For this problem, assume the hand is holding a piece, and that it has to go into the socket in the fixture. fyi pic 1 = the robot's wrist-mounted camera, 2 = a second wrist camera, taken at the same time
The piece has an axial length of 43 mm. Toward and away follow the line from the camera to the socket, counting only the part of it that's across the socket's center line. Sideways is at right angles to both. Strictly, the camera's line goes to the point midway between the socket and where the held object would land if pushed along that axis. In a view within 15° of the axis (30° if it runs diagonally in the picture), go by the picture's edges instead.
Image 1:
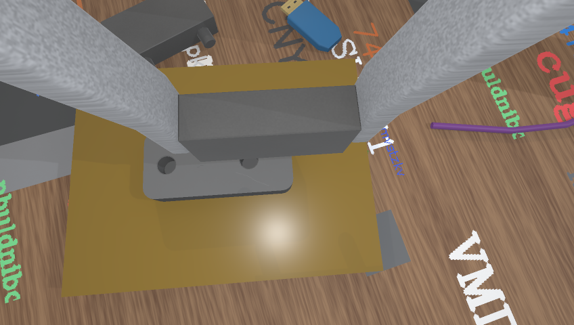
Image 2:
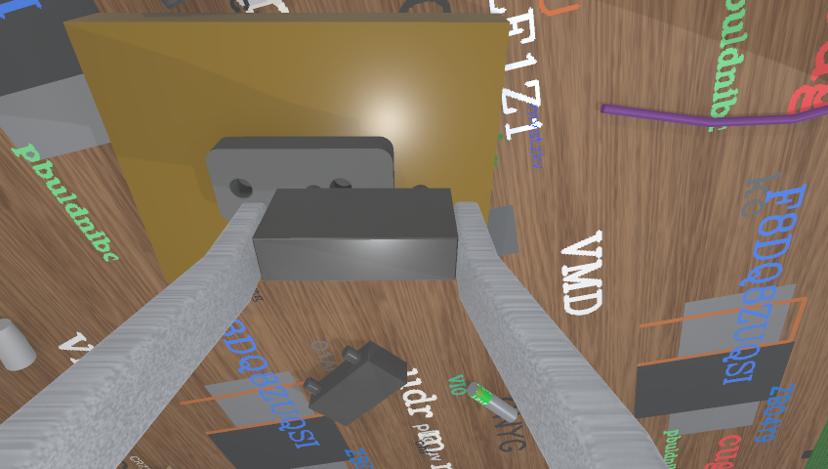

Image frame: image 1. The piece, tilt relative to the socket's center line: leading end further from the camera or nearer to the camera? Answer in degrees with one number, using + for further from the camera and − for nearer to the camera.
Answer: 0

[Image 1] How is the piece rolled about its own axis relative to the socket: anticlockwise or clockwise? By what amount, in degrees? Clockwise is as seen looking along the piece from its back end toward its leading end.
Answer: 0°

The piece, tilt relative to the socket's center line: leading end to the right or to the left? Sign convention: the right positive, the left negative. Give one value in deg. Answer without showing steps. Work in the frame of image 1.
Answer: 0
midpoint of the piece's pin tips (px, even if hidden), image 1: [271, 145]
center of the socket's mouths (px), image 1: [207, 162]
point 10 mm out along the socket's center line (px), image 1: [203, 157]
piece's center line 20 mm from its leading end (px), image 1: [270, 132]
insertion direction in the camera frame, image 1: [-0.03, 0.22, 0.97]
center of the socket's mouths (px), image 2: [290, 188]
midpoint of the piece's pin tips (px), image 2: [367, 193]
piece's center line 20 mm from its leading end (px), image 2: [363, 220]
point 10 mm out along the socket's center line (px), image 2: [285, 200]
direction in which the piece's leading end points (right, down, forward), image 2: [-0.01, -0.56, 0.83]
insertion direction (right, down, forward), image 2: [-0.01, -0.56, 0.83]
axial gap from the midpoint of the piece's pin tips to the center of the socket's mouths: 10.7 mm
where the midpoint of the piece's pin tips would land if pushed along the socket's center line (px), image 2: [369, 181]
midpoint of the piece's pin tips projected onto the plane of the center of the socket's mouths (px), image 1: [272, 151]
